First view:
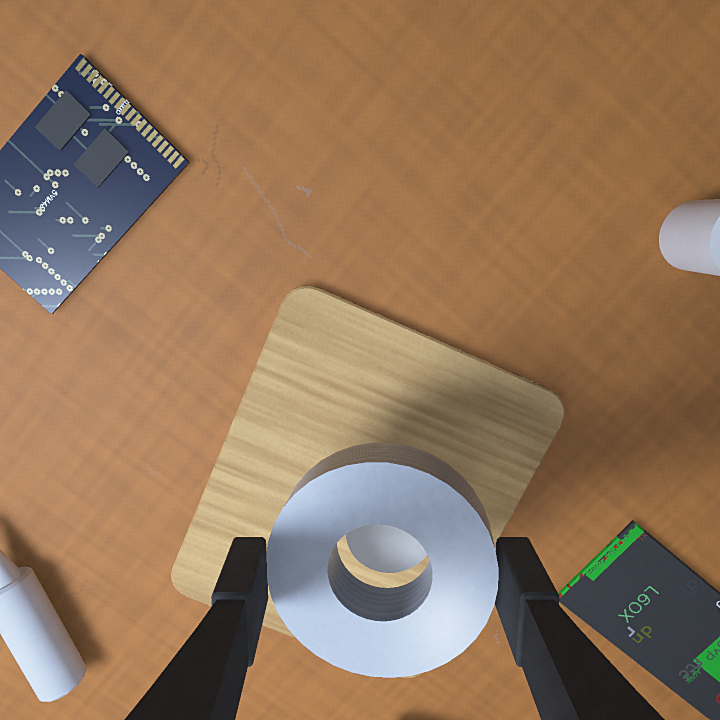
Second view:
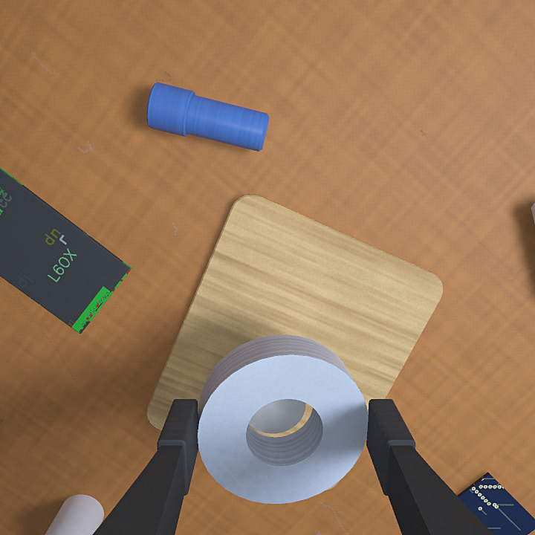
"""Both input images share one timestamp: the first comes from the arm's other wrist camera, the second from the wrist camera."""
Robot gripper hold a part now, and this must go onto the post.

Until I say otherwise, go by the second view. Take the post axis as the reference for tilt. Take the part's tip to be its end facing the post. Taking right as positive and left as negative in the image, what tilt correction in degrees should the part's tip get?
7°
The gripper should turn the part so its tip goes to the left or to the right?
So the tip goes to the right.
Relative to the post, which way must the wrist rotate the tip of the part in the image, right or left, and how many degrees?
Right, 7 degrees
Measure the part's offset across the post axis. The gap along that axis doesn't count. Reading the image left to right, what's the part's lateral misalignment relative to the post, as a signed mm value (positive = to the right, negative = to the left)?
+2 mm
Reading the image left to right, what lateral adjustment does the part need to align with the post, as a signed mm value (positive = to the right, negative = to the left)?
-2 mm
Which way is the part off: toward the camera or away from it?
Toward the camera, 1 mm.
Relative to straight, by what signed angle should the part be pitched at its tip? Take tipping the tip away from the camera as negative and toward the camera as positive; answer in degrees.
-3°
